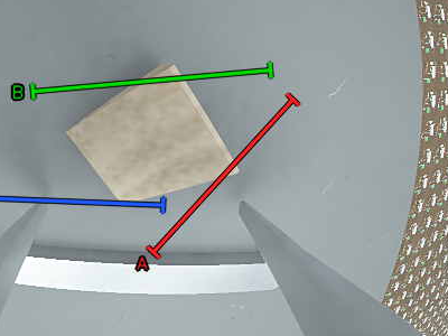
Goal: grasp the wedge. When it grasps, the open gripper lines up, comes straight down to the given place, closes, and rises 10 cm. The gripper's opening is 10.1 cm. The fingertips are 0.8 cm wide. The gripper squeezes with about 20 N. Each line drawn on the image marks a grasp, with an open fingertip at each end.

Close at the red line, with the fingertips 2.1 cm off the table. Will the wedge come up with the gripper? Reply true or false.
false
